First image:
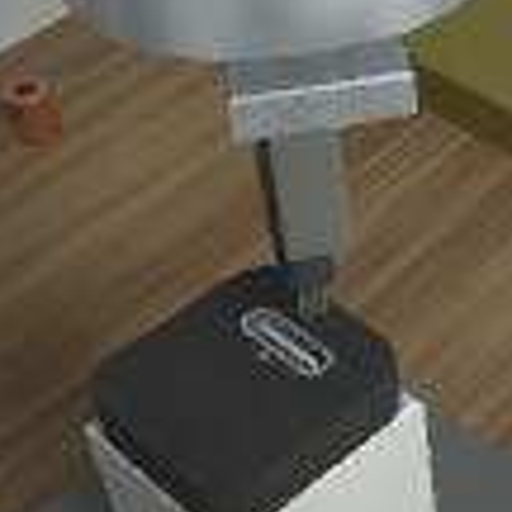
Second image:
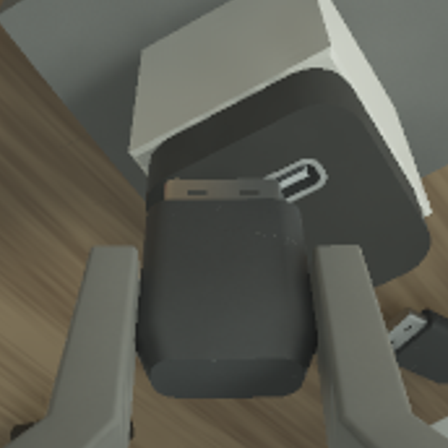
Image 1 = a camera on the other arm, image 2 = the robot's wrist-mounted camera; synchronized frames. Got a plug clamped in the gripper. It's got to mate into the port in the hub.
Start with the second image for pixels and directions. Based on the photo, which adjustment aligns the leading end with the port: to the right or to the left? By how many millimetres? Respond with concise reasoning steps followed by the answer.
Leading end at x=222, y=189, port at x=268, y=194
Gap along the axis ≈ 6.1 mm
Pushed straight in, it lands at x=222, y=168
Its miss has a component of 44.4 px to the left
Scale that way ≈ 5.78 px/mm
Offset = 44.4 / 5.78 = 7.7 mm
Answer: 7.7 mm right
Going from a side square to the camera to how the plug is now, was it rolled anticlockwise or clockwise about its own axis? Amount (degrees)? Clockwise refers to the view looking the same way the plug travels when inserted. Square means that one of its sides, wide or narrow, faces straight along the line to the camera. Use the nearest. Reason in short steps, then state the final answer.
Across its leading end, its midline runs from x=165, y=189 to x=280, y=189
Square to the camera, that would run from x=165, y=191 to x=280, y=188
So it's rolled about 2° clockwise
Answer: 2° clockwise
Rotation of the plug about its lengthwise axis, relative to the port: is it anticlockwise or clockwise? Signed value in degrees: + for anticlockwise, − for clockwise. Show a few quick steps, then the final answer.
Across its leading end, its midline runs from x=165, y=189 to x=280, y=189
Matched to the port, that would run from x=174, y=213 to x=273, y=164
So it's rolled about 32° clockwise
Answer: -32
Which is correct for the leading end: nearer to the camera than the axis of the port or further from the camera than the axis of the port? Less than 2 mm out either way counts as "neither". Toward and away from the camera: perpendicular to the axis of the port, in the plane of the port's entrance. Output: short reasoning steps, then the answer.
The second image: leading end at x=222, y=189, port at x=268, y=194
The first image: leading end at x=307, y=281, port at x=286, y=341
Let g be the gap along the axis, d the offset away from the second image's camera, and s the offset to the right in the second image
s ≈ -7.7 mm
In the second image it looks -1.6 mm out along the axis: 0.62 g + 0.78 d + 0.03 s = -1.6
In the first image it looks 5.8 mm across the axis (right is positive): -1.0 d + 0.09 s = 5.8
Solving: g = 6.0 mm, d = -6.5 mm
Answer: nearer
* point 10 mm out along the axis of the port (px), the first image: x=279, y=303
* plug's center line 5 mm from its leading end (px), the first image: x=303, y=262
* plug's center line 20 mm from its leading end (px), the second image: x=224, y=271
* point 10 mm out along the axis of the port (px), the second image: x=272, y=231
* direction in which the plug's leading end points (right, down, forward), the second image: [0.00, -0.43, 0.90]
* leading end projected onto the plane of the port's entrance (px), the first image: x=311, y=304
